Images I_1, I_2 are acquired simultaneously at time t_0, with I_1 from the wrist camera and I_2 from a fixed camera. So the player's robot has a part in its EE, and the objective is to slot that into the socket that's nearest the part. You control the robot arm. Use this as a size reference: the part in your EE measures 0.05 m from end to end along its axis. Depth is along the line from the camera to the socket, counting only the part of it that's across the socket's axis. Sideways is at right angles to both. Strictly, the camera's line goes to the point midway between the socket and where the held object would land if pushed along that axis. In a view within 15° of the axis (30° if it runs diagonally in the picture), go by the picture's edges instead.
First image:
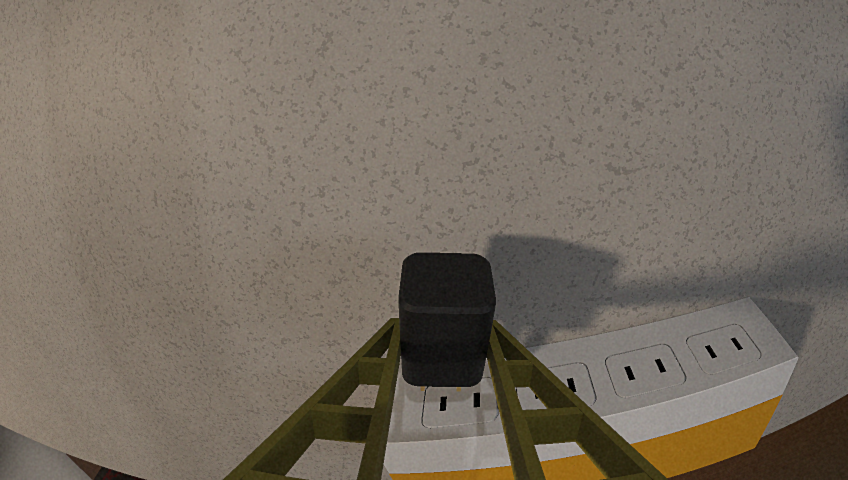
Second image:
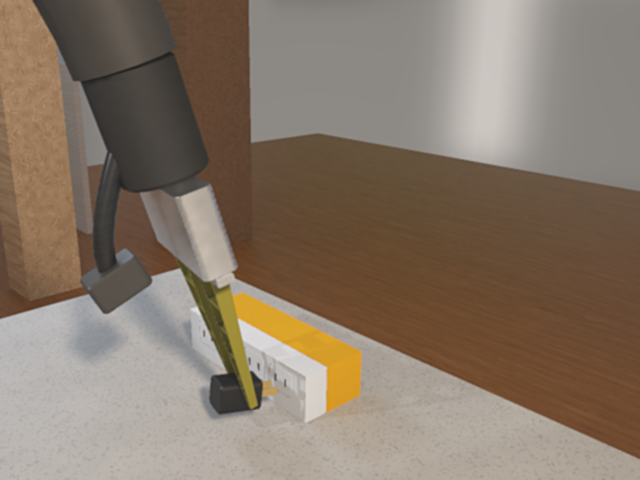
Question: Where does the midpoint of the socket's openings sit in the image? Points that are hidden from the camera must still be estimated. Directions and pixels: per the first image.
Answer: (459, 401)
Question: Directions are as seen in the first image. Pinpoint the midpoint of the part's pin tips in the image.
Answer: (440, 384)
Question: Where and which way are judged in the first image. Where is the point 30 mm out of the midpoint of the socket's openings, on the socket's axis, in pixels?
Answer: (442, 344)
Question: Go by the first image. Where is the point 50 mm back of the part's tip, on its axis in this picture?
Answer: (447, 279)
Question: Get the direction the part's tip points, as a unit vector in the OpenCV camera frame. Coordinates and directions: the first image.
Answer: [-0.01, 0.82, 0.57]
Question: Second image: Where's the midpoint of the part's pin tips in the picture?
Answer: (274, 387)
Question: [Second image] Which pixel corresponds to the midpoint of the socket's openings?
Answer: (280, 380)
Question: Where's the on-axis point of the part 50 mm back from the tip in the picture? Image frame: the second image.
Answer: (215, 394)
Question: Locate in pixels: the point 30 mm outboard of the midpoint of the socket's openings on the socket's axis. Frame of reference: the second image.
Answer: (251, 392)
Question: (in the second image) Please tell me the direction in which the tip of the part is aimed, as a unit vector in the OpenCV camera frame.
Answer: [0.88, -0.01, 0.48]
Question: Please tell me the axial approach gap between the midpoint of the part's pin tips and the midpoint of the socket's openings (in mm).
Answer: 10.4 mm
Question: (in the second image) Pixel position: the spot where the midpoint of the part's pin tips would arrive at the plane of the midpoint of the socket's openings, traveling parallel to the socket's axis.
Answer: (284, 382)
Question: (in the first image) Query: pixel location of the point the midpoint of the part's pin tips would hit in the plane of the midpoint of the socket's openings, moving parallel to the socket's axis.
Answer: (446, 402)
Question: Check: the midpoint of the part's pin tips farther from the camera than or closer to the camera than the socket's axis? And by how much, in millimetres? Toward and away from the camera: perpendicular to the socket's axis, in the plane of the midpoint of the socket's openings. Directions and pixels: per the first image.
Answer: farther, 1.7 mm
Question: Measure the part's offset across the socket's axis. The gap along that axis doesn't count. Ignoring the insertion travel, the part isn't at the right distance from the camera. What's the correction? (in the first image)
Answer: Bring it closer to the camera.
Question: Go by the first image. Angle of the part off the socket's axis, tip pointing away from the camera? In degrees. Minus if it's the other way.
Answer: +11
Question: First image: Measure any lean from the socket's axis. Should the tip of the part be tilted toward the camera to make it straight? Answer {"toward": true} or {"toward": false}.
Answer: {"toward": true}
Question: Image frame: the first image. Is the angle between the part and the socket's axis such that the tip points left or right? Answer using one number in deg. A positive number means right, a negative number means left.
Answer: -12
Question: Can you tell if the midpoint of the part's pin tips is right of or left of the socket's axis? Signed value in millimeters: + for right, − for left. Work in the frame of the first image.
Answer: -4.9
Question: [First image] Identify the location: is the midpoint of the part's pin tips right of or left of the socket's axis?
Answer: left
